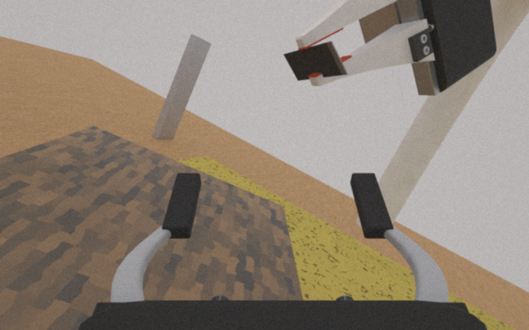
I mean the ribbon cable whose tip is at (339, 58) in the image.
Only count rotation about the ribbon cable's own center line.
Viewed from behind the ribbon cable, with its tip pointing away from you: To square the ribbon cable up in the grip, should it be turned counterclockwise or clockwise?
counterclockwise
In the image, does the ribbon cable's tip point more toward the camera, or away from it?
toward
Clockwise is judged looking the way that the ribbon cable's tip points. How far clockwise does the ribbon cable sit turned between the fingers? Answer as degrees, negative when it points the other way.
8
